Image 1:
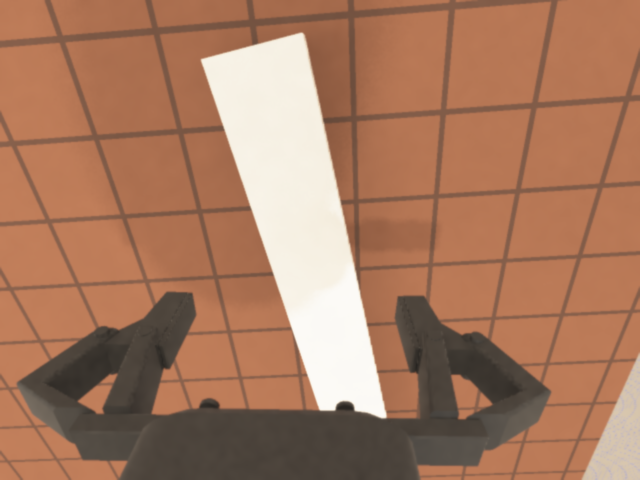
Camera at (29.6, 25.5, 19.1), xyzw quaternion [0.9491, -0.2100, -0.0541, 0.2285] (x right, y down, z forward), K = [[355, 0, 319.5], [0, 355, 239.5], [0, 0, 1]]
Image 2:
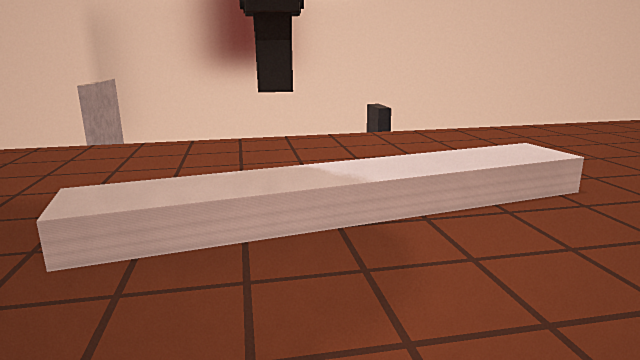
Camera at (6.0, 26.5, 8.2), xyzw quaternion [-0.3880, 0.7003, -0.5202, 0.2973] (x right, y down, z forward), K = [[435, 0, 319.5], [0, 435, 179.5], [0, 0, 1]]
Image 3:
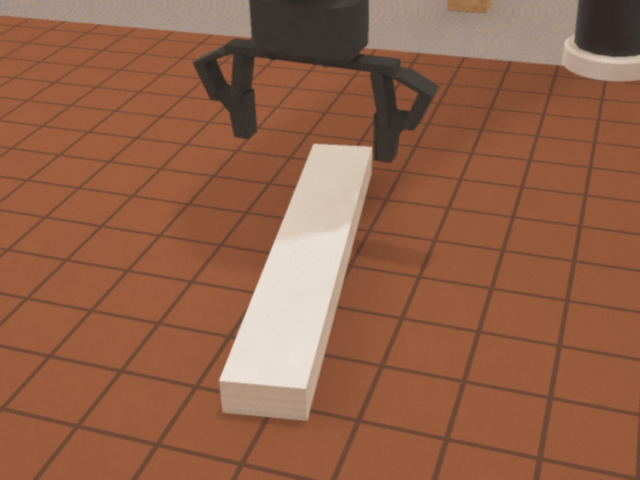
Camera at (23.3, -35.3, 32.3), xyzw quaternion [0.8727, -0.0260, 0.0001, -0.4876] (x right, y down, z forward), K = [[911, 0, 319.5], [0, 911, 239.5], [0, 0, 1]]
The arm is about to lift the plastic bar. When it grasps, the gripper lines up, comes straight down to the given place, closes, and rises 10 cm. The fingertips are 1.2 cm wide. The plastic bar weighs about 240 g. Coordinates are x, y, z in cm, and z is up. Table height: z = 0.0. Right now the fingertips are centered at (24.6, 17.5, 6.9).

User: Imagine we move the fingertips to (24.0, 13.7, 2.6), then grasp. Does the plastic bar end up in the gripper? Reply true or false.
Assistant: false
